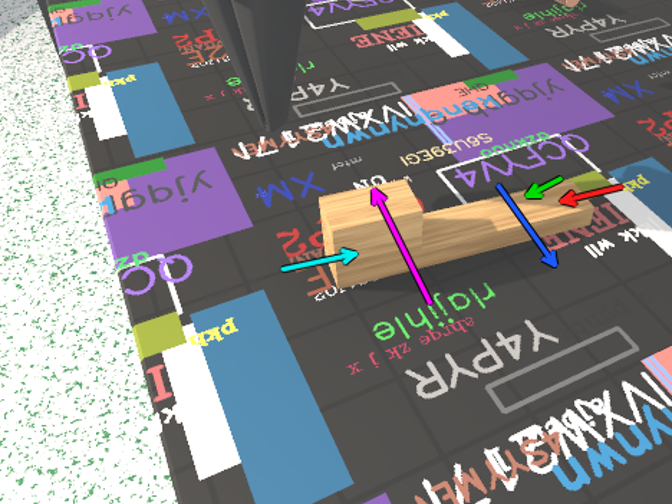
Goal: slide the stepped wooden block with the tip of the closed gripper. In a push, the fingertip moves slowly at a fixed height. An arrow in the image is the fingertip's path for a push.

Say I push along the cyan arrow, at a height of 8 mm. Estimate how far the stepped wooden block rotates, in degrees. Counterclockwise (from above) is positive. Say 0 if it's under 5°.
0
